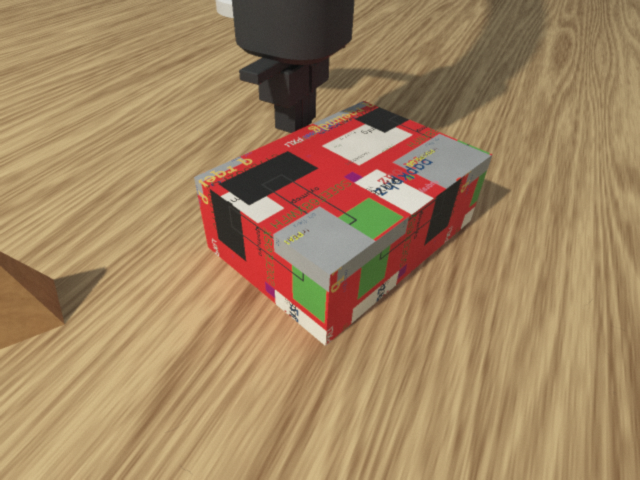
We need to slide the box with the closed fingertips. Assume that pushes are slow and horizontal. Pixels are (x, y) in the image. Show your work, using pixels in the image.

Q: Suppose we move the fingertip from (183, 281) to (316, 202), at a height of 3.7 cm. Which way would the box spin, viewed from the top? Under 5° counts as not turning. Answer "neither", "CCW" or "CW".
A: Center of mass: (348, 201)
Looking along the push, its line passes 0.1 cm left of the center of mass.
That leaves almost no lever to turn it.
Answer: neither
